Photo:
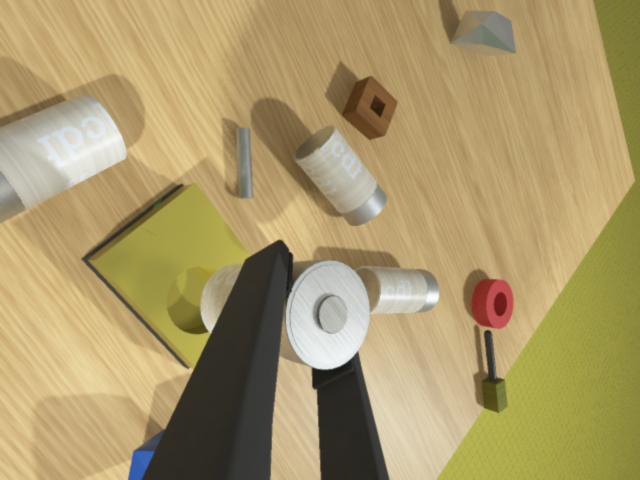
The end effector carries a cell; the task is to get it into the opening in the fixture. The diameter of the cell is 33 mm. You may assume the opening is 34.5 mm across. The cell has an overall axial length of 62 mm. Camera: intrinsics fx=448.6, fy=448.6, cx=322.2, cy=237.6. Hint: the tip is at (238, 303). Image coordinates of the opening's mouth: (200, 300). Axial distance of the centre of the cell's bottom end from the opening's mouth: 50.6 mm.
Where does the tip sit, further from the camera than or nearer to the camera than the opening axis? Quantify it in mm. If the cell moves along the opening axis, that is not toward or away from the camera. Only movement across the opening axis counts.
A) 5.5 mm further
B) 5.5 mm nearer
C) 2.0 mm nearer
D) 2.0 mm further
B
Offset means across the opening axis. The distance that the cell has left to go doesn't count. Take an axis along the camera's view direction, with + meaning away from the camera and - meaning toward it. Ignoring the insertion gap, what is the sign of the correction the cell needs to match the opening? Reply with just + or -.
+
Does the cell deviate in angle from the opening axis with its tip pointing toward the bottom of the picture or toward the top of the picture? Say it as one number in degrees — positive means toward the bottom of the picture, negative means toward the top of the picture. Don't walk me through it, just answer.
2.6
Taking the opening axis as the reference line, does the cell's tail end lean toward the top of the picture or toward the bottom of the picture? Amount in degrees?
up, 2.6°
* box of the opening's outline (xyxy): [166, 266, 231, 334]
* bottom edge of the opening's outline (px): (191, 333)
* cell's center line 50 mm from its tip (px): (309, 311)
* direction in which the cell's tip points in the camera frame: [-0.61, 0.06, 0.79]
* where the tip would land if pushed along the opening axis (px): (191, 292)
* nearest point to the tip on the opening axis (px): (248, 311)
